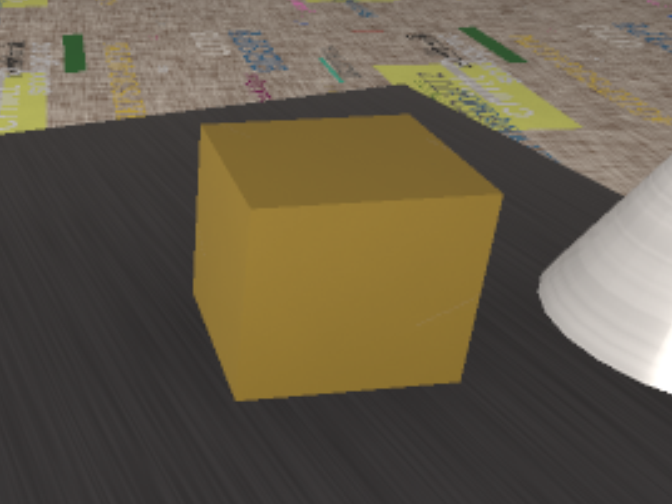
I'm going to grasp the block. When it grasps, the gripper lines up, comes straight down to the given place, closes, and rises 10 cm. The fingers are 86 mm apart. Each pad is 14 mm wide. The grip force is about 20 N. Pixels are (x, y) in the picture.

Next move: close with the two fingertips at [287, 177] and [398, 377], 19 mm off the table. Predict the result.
It's held firmly, and lifts cleanly.
